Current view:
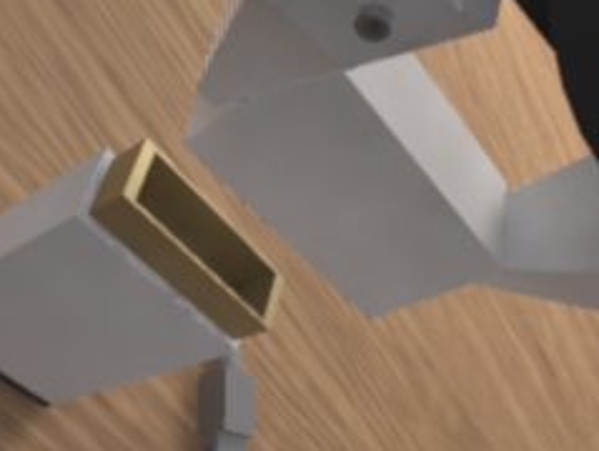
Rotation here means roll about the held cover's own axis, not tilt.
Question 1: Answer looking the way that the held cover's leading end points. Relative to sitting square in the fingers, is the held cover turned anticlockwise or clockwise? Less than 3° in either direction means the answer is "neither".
Clockwise

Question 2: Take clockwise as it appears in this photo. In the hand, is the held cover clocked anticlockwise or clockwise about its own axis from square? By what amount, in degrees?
7° clockwise

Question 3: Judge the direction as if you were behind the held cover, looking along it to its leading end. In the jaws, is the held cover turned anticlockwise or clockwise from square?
Clockwise

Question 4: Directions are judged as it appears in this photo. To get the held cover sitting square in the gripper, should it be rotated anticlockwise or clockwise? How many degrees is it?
7° anticlockwise
